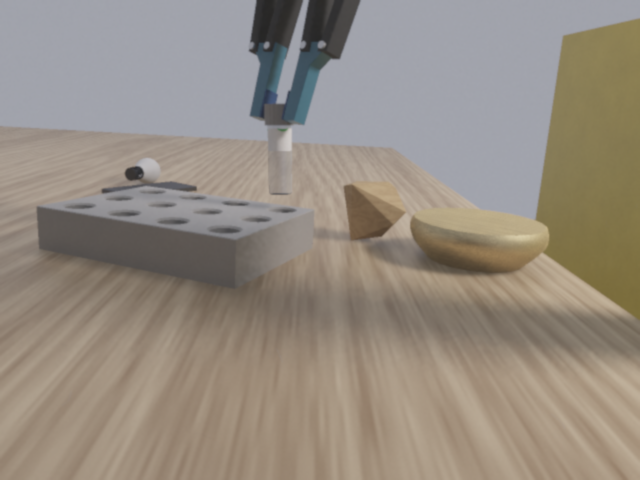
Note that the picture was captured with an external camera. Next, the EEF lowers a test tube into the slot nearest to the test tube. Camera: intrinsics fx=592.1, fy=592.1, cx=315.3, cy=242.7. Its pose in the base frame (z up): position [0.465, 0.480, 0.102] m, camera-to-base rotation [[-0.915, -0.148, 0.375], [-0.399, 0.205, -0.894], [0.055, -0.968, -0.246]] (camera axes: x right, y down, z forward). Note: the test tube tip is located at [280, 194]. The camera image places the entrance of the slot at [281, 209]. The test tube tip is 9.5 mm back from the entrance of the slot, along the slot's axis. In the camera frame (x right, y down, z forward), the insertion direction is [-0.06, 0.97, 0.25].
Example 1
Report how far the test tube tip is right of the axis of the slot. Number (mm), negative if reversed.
-1.3
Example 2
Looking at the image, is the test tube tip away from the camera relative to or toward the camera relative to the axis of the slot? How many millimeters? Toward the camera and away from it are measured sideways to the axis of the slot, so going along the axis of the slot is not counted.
Unclear from this view: probably between 1.0 mm toward and 13.0 mm away. I'd look again from closer, or from another side.
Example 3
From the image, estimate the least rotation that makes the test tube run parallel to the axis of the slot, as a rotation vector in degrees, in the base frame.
[-1, -4, 0]
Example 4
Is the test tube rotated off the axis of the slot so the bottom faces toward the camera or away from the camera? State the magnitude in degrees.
3 deg toward
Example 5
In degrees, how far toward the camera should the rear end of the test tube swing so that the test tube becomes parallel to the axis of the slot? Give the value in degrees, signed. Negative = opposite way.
3
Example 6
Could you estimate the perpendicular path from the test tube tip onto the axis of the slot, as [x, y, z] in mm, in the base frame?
[-3.4, 4.0, 0.0]
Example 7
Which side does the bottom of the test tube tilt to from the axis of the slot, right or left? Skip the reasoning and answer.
Right
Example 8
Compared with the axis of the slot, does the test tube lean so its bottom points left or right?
Right
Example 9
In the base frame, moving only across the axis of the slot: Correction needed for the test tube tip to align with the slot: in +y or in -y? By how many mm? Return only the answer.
4.0 mm +y
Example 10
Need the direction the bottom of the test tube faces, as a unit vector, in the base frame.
[-0.07, 0.02, -1.00]
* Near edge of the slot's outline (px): [281, 212]
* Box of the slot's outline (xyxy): [268, 207, 294, 212]
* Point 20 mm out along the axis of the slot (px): [283, 179]
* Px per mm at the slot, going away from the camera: 0.3
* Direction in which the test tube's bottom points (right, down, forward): [0.00, 0.98, 0.20]
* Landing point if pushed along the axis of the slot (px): [279, 208]
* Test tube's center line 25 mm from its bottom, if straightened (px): [281, 155]
